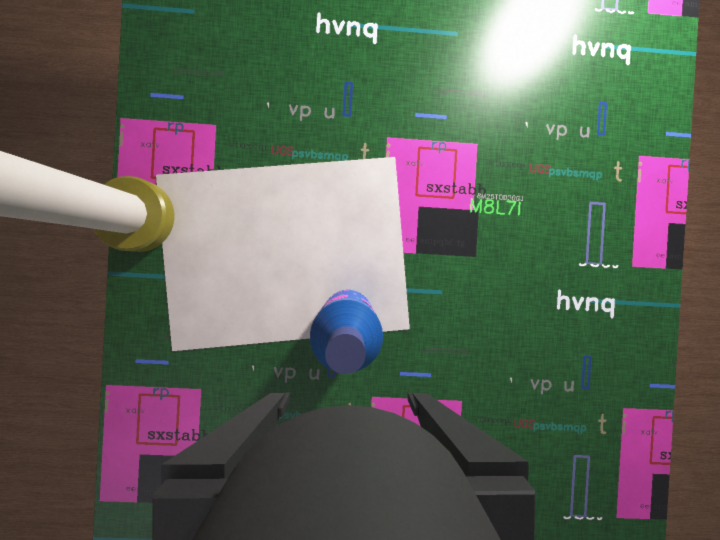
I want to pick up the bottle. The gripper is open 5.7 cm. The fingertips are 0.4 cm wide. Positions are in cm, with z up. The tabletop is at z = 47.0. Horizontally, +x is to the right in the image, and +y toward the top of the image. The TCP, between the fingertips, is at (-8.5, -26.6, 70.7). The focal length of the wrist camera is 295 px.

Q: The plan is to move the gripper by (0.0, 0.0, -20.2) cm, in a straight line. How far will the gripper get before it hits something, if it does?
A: About 10.6 cm

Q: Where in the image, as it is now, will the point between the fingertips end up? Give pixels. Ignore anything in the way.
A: (350, 321)

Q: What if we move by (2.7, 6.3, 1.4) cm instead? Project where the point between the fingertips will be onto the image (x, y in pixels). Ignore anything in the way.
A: (410, 267)

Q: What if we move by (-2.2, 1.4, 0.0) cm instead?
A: (304, 368)

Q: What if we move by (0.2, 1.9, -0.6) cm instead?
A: (353, 353)

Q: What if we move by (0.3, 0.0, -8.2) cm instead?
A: (354, 349)
